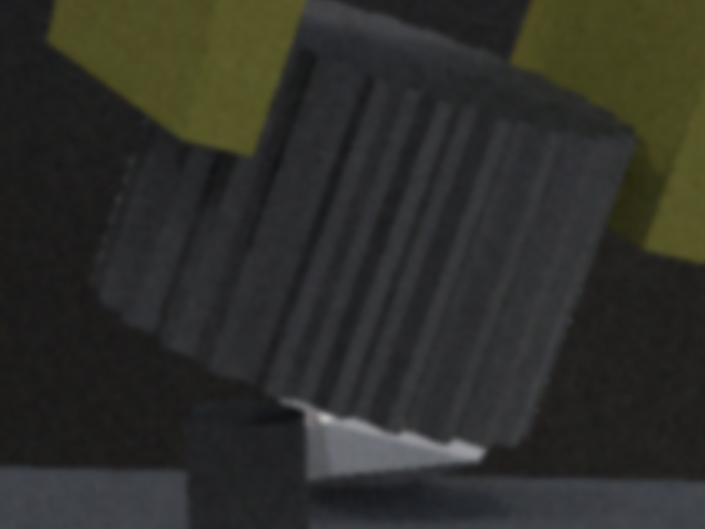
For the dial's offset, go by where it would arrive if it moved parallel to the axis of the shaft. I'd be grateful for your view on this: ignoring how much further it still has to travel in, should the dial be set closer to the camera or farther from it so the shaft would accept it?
farther
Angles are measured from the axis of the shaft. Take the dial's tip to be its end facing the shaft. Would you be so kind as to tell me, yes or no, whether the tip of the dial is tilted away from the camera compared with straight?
Yes
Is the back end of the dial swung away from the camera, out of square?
No
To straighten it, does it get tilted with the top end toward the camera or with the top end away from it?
Top away
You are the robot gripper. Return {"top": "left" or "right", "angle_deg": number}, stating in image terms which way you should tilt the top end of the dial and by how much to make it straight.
{"top": "left", "angle_deg": 21}
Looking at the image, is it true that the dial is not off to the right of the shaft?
No
